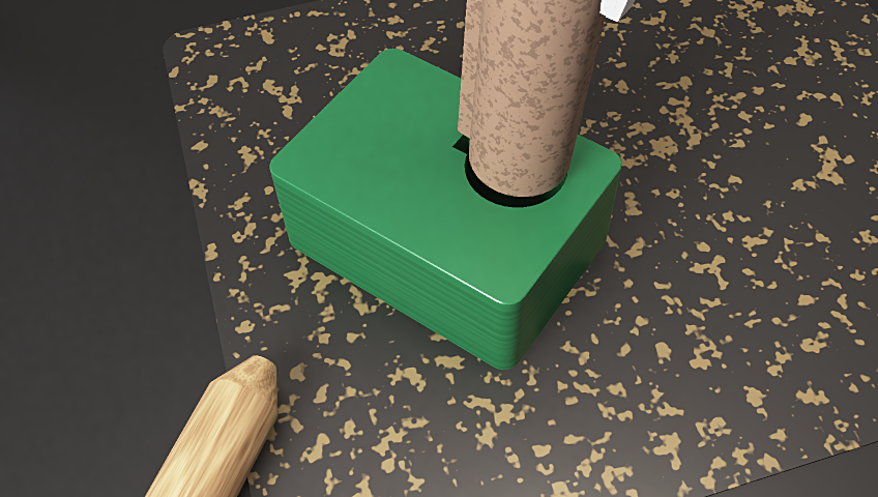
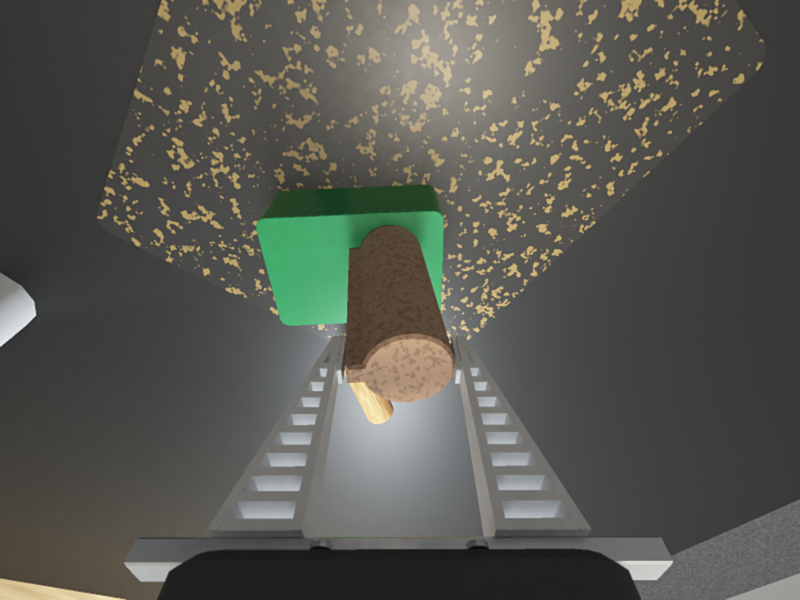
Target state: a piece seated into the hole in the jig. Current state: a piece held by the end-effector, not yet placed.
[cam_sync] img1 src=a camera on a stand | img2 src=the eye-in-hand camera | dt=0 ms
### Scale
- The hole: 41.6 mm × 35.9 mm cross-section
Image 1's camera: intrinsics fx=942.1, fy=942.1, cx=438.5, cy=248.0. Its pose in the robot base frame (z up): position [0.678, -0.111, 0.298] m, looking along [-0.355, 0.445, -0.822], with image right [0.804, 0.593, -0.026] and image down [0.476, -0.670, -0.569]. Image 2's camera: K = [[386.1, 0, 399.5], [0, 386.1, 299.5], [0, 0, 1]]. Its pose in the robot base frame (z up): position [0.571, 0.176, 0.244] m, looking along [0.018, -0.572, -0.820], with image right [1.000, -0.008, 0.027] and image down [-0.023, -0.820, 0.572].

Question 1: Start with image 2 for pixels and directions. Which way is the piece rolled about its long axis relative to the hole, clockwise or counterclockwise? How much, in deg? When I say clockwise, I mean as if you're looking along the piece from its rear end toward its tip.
2 deg clockwise
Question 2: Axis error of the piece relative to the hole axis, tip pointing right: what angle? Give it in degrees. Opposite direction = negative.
-4
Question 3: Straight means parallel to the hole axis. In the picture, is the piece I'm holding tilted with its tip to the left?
Yes
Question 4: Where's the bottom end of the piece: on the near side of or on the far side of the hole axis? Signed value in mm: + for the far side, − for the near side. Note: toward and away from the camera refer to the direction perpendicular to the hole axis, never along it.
-1.9
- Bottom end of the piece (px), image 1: (519, 157)
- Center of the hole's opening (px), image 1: (516, 166)
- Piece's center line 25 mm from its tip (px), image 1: (527, 109)
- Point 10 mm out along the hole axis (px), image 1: (517, 147)
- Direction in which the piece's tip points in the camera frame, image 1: [-0.03, 0.54, 0.84]
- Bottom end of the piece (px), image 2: (390, 253)
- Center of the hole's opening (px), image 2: (390, 253)
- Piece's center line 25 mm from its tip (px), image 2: (393, 275)
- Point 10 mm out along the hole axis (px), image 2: (390, 262)
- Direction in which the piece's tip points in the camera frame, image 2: [-0.09, -0.57, 0.82]
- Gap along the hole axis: 2.9 mm
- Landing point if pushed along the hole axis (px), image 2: (390, 250)
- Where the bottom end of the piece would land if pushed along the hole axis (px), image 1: (518, 162)
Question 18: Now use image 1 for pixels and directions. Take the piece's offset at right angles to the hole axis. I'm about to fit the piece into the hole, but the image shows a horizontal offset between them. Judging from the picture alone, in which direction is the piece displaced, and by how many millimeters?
Right, 0.9 mm.
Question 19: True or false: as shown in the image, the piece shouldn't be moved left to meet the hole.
False
